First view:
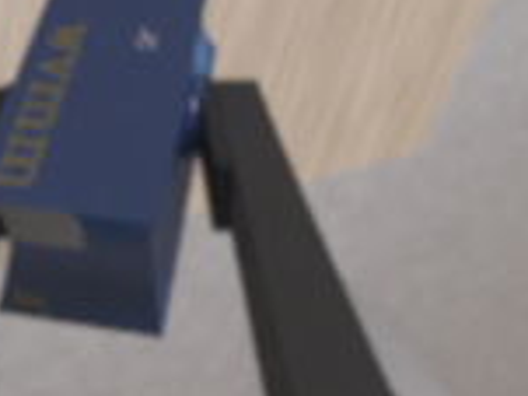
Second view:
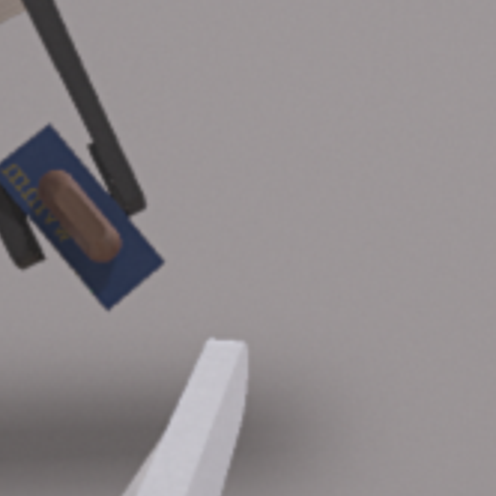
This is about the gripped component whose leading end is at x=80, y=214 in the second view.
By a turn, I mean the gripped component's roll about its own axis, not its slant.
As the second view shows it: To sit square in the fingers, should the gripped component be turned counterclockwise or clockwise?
Clockwise
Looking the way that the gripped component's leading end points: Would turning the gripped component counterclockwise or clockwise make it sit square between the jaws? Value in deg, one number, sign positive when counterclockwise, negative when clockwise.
+13
